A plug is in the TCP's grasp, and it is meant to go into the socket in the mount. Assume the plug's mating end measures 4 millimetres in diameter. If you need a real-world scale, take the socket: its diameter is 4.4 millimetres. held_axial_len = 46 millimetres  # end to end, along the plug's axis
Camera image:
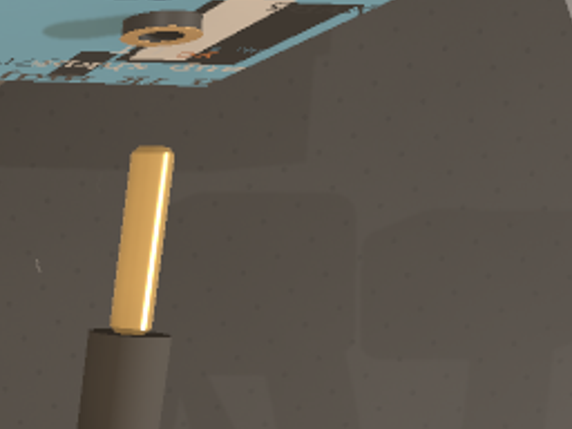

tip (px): x=153, y=147
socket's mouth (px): x=161, y=36
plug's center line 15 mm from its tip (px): x=133, y=303
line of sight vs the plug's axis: 87.0°
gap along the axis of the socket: 10.3 mm
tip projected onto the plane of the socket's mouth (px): x=161, y=36
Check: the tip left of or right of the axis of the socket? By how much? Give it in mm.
0.1 mm right
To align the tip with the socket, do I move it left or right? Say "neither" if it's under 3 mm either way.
neither
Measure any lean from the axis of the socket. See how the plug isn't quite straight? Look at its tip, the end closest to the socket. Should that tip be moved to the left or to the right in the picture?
Left
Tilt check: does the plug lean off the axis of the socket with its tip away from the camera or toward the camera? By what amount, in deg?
5.7° toward
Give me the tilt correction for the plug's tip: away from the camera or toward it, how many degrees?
Away from the camera, 5.7°
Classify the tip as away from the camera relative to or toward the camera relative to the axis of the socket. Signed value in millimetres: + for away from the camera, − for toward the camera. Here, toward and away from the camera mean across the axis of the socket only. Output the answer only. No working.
0.1
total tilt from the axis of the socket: 6.6°
